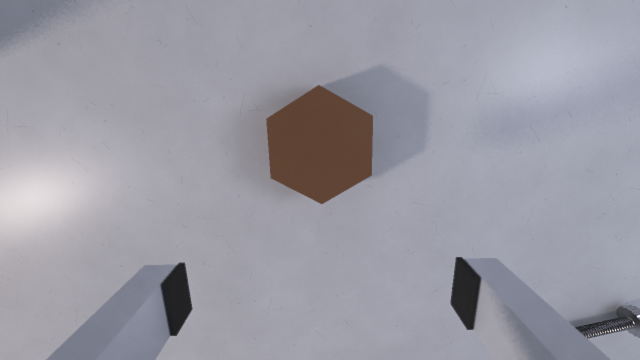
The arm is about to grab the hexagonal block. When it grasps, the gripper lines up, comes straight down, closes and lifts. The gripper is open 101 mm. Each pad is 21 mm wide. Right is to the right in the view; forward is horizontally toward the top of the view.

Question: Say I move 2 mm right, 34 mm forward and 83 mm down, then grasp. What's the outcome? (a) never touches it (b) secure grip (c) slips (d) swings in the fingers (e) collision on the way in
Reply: a

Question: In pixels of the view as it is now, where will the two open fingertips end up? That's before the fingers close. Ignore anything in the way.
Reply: (242, 156) and (403, 153)

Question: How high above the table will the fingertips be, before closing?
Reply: 33 mm

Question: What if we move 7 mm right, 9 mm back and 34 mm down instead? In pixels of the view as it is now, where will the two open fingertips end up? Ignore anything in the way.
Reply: (235, 259) and (434, 254)

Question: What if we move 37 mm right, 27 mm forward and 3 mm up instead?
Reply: (281, 222) and (570, 217)

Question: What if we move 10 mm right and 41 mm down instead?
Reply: (242, 237) and (437, 233)

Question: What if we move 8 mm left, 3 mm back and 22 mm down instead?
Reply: (193, 262) and (411, 257)

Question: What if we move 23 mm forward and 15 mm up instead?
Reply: (159, 251) and (483, 244)

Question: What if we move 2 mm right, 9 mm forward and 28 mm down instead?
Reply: (216, 232) and (432, 228)
